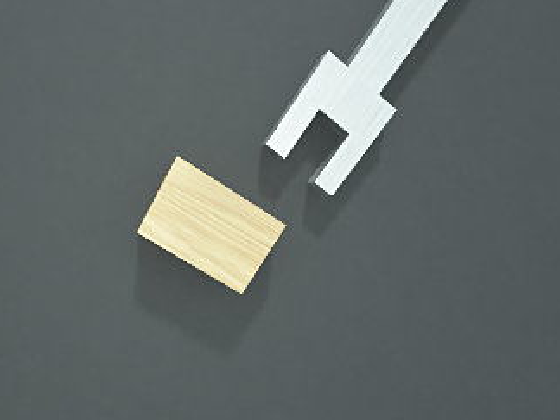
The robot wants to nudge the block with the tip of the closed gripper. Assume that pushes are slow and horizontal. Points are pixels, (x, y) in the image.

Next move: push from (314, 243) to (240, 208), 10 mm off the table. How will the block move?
It slides, and turns counterclockwise by about 30° (seen from above).
